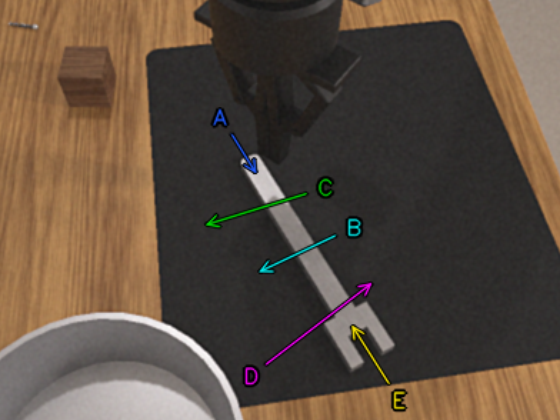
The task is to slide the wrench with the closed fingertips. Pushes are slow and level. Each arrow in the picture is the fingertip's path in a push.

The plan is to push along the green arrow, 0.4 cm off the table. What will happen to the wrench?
It slides, and turns counterclockwise by about 35° (seen from above).

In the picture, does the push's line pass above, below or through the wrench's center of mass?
Above it

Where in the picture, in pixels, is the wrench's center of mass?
(310, 259)

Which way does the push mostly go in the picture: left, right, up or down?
left

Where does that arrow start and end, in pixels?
From (306, 193) to (207, 224)
